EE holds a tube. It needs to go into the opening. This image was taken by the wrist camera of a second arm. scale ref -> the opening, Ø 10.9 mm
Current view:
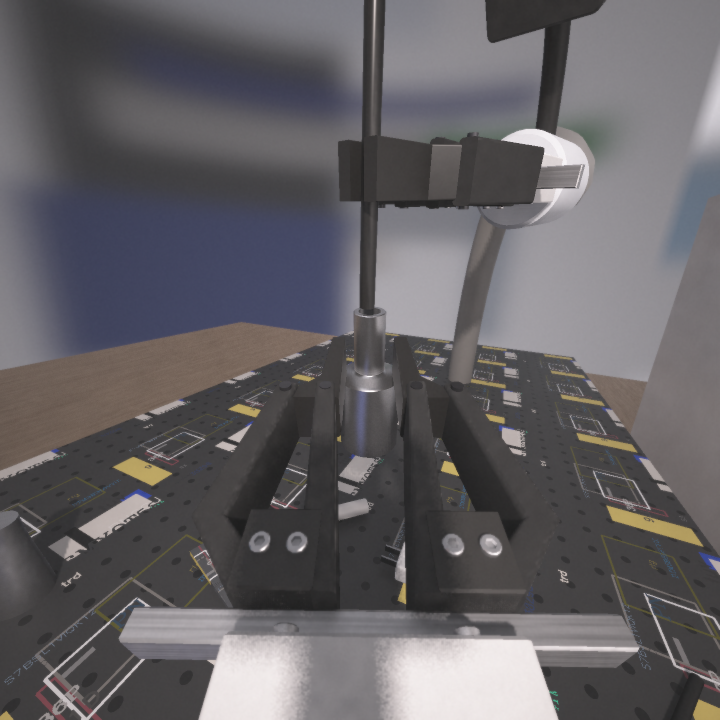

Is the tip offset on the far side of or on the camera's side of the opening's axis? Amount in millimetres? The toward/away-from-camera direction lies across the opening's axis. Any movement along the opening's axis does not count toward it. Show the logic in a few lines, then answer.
Tip at [366, 307], opening at [369, 311]
Gap along the axis ≈ 2.3 mm
Pushed straight in, it lands at [366, 312]
Its miss has a component of 1.0 px towards the camera
Scale that way ≈ 0.68 px/mm
Offset = 1.0 / 0.68 = 1.5 mm
So: Camera's side, 1.5 mm

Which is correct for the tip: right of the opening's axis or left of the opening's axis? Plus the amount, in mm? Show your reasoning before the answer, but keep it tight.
Tip at [366, 307], opening at [369, 311]
Gap along the axis ≈ 2.3 mm
Pushed straight in, it lands at [366, 312]
Its miss has a component of 3.0 px left
Scale that way ≈ 2.11 px/mm
Offset = 3.0 / 2.11 = 1.4 mm
So: Left, 1.4 mm

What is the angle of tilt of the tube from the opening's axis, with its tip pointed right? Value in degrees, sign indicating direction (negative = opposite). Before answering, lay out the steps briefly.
Tip at [366, 307]
50 mm back along its center line: [370, 185]
If it were straight, that would be at [367, 185]
The difference has a component of 2.5 px right
At about 2.51 px/mm, that's 2.5 / 2.51 = 1.0 mm
Its back end leans asin(1.0 / 50) = 1° that way, so its tip points left
So: -1
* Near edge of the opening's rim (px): [369, 314]
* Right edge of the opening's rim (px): [381, 311]
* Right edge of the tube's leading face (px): [374, 307]
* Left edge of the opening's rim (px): [358, 311]
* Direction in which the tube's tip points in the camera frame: [-0.02, 0.91, 0.42]
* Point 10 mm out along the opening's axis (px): [370, 290]
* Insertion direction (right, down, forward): [0.01, 0.89, 0.46]
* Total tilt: 3 degrees
